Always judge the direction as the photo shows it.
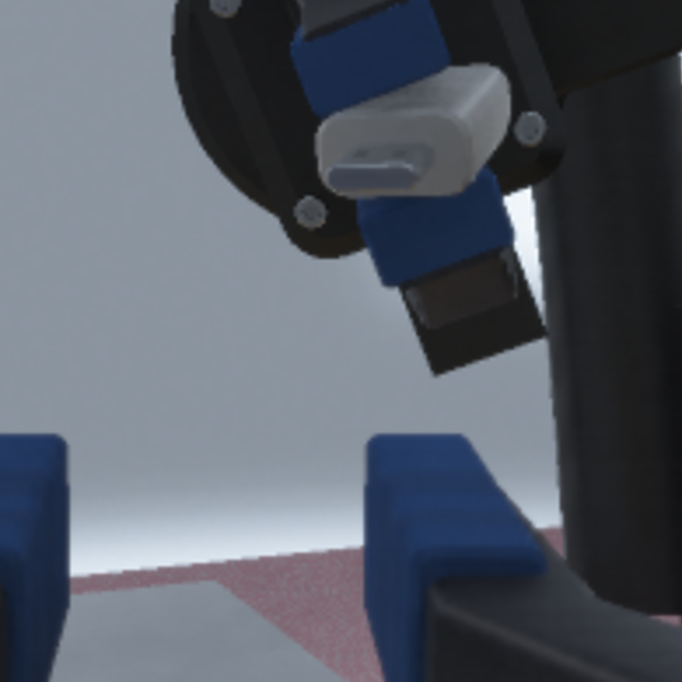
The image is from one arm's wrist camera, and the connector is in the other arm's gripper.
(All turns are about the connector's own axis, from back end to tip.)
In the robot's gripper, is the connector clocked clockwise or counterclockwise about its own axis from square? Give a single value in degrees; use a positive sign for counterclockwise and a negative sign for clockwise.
-16
